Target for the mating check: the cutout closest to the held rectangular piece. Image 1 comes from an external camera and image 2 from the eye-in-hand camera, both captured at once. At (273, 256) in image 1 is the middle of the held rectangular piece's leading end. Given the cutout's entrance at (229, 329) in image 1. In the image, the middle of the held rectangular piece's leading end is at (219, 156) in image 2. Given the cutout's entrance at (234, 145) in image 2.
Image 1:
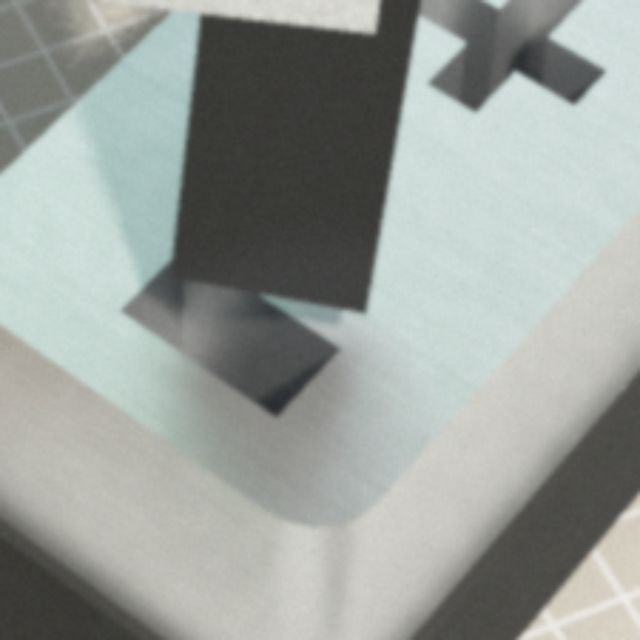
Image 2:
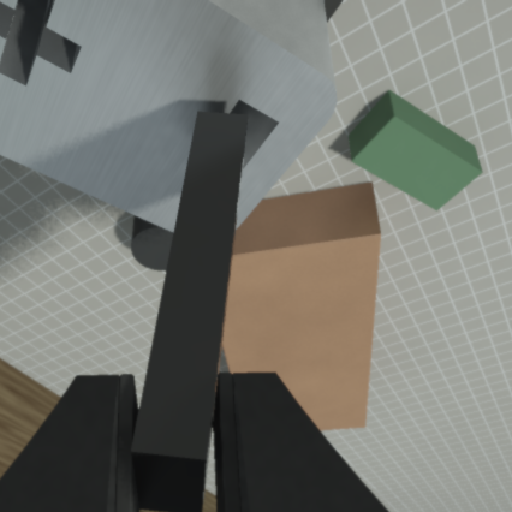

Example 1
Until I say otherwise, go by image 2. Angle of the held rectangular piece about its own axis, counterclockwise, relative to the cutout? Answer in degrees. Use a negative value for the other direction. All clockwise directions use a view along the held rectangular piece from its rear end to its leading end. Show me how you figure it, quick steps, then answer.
Across its leading end, its midline runs from (196, 154) to (243, 157)
Matched to the cutout, that would run from (199, 143) to (239, 168)
So it's rolled about 29° counterclockwise
So: +29
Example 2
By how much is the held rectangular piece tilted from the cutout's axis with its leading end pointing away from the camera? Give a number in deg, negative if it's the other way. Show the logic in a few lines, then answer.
Leading end at (219, 156)
50 mm back along its center line: (192, 336)
If it were straight, that would be at (218, 347)
The difference has a component of 10.2 px towards the camera
At about 3.53 px/mm, that's 10.2 / 3.53 = 2.9 mm
Its rear end leans asin(2.9 / 50) = 3° that way, so its leading end points away from the camera
So: +3
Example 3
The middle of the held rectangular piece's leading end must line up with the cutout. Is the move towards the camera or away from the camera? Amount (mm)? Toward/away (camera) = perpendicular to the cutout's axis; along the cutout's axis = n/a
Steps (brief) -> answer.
Image 2: leading end at (219, 156), cutout at (234, 145)
Image 1: leading end at (273, 256), cutout at (229, 329)
Let g be the gap along the axis, d the offset away from image 2's camera, and s the offset to the right in image 2
s ≈ -3.1 mm
In image 2 it looks 1.8 mm out along the axis: 0.59 g + 0.8 d + 0.01 s = 1.8
In image 1 it looks 4.0 mm across the axis (right is positive): -1.0 d - 0.04 s = 4.0
Solving: g = 8.4 mm, d = -3.9 mm
So: 3.9 mm away
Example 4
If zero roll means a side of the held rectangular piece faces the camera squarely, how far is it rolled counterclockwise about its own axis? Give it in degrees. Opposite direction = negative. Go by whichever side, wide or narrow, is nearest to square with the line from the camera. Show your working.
Across its leading end, its midline runs from (196, 154) to (243, 157)
Square to the camera, that would run from (196, 152) to (243, 159)
So it's rolled about 5° counterclockwise
So: +5
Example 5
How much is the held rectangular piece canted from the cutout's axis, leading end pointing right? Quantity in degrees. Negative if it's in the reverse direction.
+5
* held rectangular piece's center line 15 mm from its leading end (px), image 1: (289, 149)
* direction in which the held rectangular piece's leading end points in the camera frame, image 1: [0.00, 0.78, 0.63]
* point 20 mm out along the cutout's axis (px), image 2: (234, 208)
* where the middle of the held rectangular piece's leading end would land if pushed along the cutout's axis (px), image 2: (220, 130)
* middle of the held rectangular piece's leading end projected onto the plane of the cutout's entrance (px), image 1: (271, 307)
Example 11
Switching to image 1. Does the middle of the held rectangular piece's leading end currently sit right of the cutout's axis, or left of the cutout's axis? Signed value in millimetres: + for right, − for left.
+3.9
